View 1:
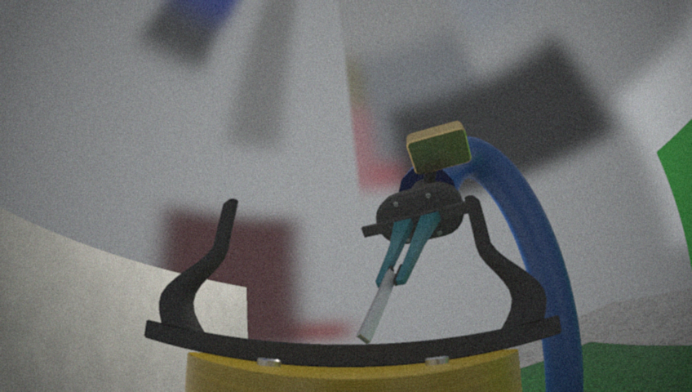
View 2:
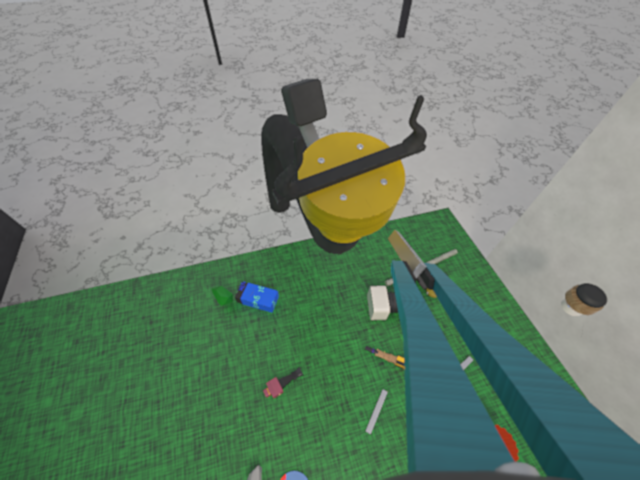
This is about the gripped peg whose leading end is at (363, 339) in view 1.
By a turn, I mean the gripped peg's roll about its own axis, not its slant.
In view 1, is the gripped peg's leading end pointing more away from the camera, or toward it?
Toward
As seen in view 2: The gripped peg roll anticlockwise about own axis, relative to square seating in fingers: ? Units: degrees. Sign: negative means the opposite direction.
-31
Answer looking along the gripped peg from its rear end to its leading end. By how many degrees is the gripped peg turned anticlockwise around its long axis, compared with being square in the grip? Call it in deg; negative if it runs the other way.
-31
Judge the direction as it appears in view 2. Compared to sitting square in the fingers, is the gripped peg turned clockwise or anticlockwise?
Clockwise
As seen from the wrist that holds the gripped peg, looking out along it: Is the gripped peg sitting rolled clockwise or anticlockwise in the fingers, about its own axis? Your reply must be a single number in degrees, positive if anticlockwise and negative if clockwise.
-31
